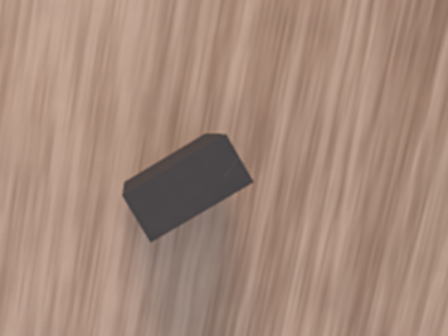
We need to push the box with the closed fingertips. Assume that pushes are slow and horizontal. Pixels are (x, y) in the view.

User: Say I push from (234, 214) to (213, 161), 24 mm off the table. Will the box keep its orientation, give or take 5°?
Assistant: No
